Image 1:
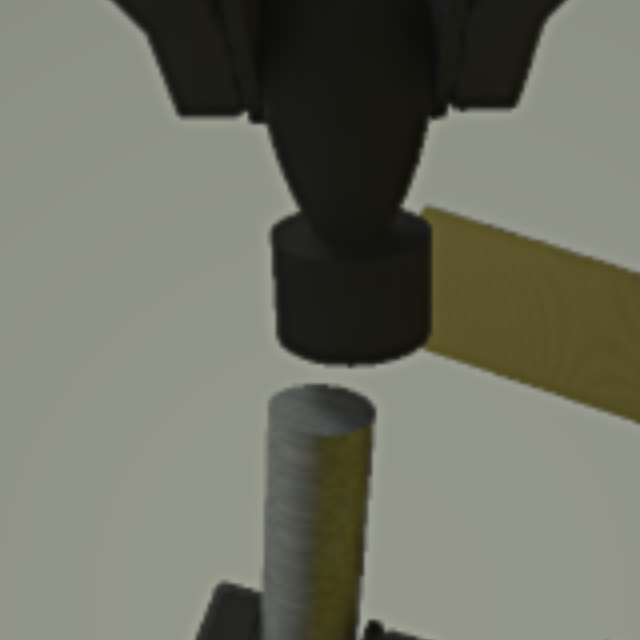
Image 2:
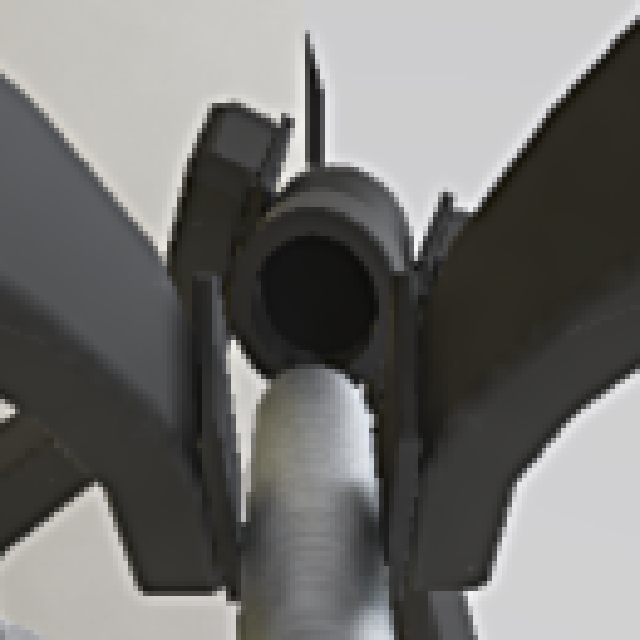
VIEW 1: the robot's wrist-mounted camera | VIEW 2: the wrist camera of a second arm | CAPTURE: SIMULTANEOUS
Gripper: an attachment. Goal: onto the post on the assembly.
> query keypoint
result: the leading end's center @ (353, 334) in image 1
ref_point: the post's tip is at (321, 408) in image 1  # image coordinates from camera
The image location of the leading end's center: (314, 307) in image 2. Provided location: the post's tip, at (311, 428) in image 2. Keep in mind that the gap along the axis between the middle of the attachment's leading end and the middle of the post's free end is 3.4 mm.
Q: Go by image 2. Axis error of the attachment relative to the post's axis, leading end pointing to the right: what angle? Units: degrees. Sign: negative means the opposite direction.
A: -5
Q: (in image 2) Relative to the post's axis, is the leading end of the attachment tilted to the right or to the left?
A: left
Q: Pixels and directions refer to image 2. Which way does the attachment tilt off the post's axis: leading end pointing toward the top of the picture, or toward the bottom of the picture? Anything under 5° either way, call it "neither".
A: neither
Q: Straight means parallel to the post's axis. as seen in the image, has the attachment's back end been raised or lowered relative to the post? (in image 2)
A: it's been lowered.
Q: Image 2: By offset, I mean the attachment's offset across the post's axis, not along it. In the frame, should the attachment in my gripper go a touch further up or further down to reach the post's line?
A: down
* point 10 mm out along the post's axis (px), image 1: (328, 294)
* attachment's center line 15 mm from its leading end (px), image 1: (349, 159)
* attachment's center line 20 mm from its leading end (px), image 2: (332, 261)
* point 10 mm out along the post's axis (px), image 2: (310, 394)
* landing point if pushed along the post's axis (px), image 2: (314, 317)
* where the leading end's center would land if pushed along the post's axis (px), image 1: (351, 370)
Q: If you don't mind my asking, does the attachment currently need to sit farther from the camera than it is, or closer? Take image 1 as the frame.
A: closer
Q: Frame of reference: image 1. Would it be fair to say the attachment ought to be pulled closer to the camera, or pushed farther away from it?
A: pulled
